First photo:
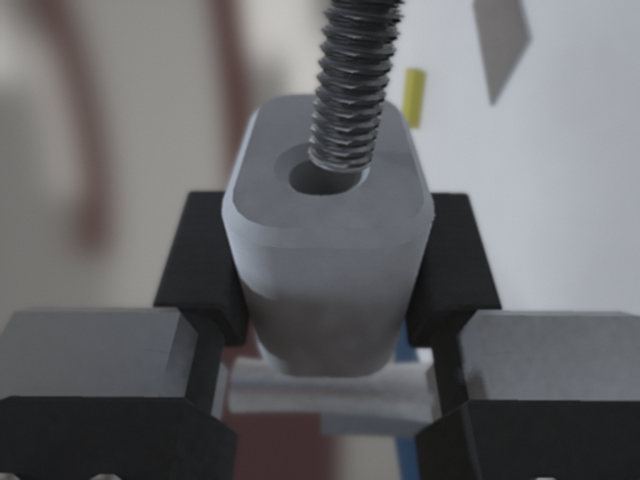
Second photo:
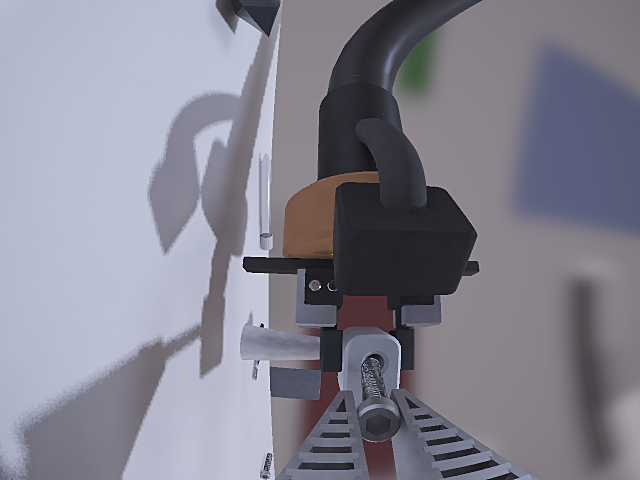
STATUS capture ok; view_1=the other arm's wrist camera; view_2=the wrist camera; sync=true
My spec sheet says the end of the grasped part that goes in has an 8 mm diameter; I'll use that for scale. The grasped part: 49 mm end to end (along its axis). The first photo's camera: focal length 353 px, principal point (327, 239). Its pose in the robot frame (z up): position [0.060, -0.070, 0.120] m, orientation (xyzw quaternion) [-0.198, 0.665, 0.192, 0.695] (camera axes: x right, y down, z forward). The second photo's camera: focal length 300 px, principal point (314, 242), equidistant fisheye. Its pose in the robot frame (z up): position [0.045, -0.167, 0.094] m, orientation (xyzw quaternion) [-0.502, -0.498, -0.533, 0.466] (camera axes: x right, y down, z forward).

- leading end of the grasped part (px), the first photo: (339, 158)
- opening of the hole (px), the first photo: (321, 165)
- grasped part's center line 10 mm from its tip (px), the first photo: (354, 72)
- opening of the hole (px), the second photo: (375, 364)
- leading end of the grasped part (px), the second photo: (370, 366)
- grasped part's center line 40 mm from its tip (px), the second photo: (376, 410)
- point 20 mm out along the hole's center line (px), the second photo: (386, 377)
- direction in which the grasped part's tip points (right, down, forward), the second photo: [0.13, 0.07, 0.99]
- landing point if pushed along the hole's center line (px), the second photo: (370, 365)
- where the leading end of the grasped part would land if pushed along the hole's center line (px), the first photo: (339, 163)
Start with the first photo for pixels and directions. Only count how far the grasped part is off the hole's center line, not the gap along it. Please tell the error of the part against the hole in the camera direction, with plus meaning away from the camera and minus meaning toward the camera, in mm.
+1 mm
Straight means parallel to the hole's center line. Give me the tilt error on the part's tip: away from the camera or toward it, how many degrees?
Toward the camera, 5°
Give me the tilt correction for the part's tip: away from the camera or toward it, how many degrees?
Away from the camera, 5°
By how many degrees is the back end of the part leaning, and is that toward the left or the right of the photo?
7°, toward the right.
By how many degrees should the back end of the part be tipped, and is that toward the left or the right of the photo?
7°, toward the left.
